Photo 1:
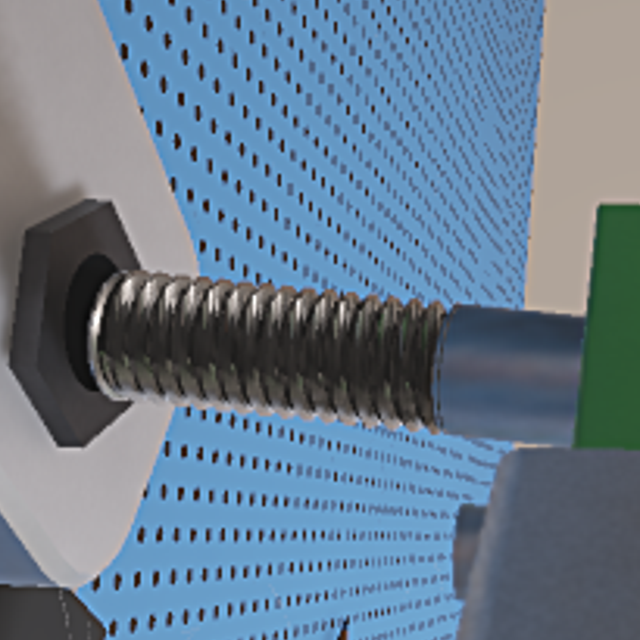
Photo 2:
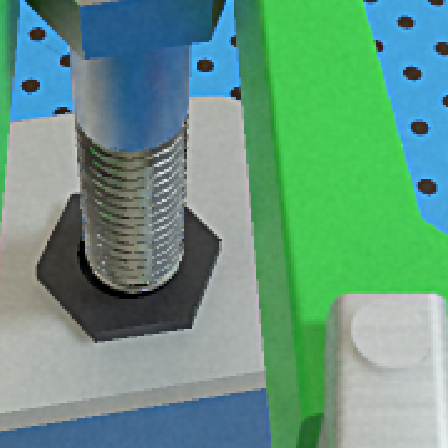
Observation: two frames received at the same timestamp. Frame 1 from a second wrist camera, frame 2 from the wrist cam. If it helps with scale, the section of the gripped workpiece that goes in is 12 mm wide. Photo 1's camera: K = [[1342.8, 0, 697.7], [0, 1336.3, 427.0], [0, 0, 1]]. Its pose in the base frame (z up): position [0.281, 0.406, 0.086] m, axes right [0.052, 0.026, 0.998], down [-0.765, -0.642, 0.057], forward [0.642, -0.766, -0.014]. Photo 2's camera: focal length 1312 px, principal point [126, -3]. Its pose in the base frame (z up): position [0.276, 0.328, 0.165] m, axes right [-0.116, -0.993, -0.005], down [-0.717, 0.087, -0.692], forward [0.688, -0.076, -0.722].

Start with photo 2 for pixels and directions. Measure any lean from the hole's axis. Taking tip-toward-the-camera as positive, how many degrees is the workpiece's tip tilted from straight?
-5 degrees
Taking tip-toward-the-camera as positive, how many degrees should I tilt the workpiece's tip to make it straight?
5 degrees
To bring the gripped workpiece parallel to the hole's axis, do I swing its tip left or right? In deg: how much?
Left, 1°
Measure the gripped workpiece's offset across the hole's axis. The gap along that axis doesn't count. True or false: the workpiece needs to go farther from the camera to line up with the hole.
True
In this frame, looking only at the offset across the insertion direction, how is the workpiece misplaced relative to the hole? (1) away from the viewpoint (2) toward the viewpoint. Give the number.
2
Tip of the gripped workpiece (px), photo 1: [119, 334]
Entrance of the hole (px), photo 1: [97, 322]
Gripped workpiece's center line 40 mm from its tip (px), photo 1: [560, 380]
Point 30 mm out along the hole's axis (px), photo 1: [432, 341]
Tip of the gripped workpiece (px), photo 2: [133, 249]
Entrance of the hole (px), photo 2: [129, 253]
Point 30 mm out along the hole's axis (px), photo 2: [127, 94]
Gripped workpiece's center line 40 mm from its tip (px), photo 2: [129, 47]
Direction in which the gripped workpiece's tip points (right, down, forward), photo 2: [0.01, 0.63, 0.78]
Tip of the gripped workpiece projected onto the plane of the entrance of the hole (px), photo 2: [134, 258]
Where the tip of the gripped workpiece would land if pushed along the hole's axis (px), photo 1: [96, 333]
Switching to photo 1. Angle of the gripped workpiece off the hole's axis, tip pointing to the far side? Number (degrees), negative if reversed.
4
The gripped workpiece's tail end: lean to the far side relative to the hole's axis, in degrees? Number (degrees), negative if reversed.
-4
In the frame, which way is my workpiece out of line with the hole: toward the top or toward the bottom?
bottom
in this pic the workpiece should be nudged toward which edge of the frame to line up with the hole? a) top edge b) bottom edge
a
